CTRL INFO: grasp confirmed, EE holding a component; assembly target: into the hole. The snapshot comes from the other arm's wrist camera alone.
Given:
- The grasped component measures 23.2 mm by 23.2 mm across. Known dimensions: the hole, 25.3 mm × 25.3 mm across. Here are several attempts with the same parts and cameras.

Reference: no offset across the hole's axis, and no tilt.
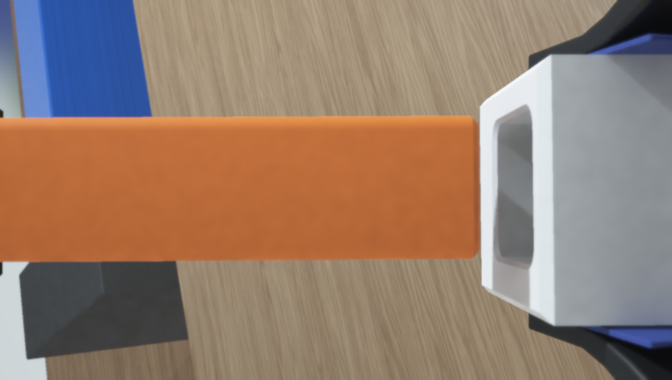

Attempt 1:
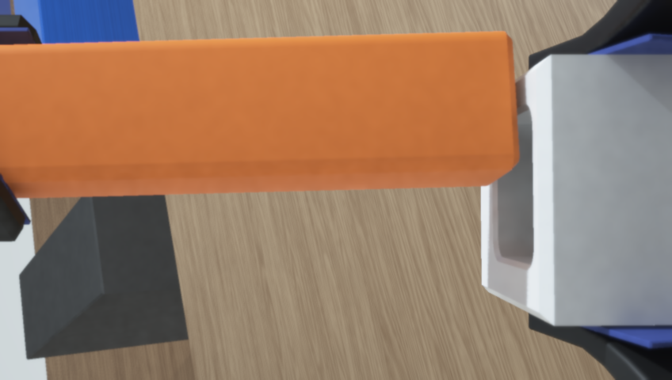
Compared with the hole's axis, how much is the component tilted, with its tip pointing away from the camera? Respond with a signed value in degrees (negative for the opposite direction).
-1
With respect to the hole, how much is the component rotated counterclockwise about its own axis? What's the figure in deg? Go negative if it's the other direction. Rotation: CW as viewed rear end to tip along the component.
6
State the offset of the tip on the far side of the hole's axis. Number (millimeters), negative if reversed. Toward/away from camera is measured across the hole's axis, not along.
2
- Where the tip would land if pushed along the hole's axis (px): [508, 113]
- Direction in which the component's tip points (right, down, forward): [1.00, -0.03, -0.01]
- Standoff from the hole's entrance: 1 mm

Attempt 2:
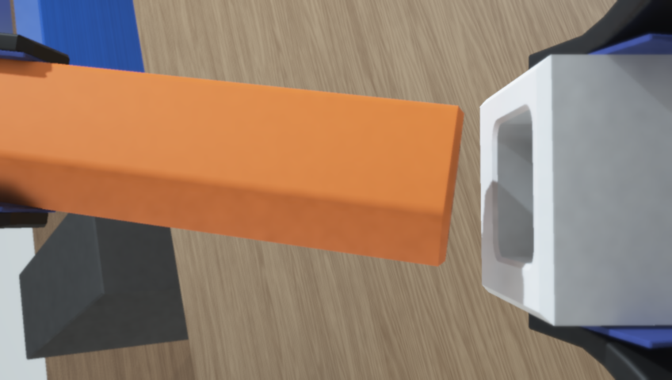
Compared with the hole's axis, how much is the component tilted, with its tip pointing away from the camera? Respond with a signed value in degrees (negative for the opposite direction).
-11
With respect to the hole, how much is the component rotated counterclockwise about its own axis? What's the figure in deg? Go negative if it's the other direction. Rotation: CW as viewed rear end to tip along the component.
25
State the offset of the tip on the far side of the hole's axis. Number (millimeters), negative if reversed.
5
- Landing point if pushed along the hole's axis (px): [503, 189]
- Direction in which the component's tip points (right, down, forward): [0.98, 0.13, -0.18]
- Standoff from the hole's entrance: 9 mm

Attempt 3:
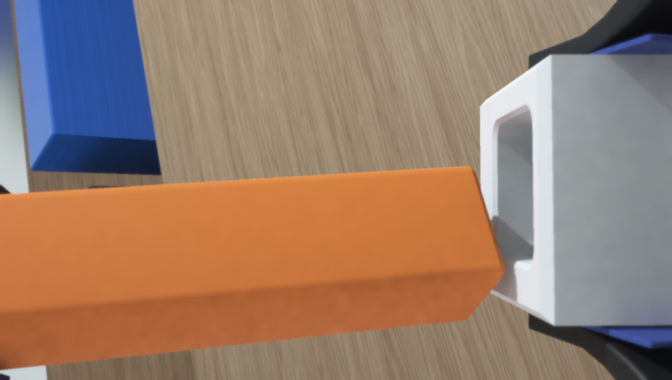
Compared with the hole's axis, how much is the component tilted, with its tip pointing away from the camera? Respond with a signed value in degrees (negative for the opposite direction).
11
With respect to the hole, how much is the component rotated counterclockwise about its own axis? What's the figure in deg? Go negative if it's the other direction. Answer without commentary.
29
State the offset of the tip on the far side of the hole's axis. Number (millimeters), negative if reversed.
11
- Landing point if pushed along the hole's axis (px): [495, 244]
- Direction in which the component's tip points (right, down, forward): [0.98, -0.07, 0.19]
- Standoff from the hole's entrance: 5 mm

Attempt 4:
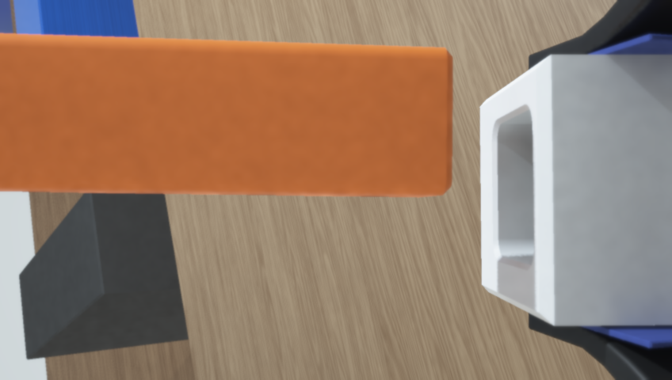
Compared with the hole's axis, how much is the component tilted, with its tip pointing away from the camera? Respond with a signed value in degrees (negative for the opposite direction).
4
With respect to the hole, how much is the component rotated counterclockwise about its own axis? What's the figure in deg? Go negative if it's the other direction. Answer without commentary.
0
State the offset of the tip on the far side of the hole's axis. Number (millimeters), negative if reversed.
-3
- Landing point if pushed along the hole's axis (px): [515, 128]
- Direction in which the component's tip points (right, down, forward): [1.00, 0.01, 0.08]
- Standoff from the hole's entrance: 13 mm

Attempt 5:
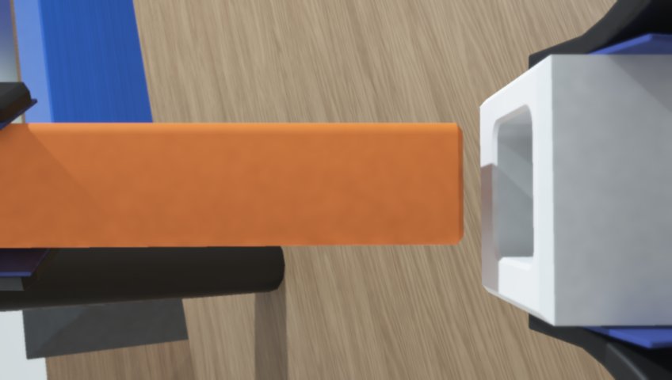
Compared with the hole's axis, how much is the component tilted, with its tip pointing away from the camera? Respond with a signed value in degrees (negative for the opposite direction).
2
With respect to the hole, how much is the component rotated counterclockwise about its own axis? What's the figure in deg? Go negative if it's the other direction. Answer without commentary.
0
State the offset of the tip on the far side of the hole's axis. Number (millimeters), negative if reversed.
20
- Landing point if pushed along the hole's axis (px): [485, 185]
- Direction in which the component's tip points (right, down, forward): [1.00, 0.00, 0.04]
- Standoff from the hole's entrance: 7 mm

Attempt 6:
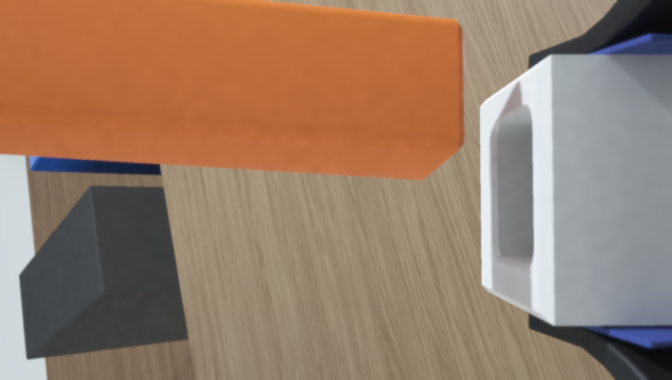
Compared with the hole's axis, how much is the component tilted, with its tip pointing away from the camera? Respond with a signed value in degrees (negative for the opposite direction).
8
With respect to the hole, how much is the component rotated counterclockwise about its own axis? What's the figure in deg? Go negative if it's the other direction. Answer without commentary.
11
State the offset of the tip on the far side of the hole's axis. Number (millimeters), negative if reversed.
3
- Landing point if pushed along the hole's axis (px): [507, 104]
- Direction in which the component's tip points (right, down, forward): [0.99, 0.06, 0.14]
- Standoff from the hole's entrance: 11 mm

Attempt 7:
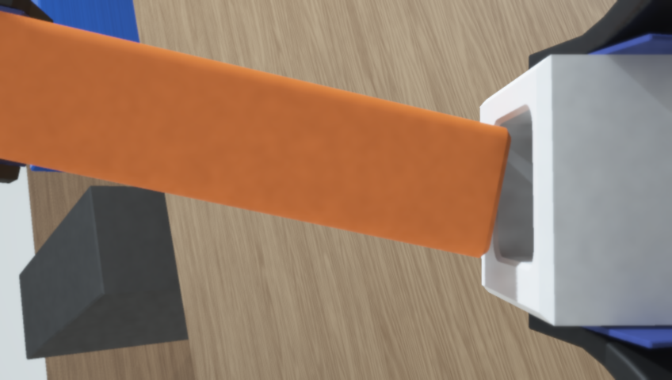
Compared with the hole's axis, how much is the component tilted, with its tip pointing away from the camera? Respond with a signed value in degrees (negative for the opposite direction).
6
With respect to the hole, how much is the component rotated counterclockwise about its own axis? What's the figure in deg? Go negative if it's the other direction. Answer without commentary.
0
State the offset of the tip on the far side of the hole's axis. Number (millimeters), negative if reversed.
8
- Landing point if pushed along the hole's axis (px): [498, 194]
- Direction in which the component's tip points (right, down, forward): [0.97, 0.21, 0.11]
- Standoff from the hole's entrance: 3 mm
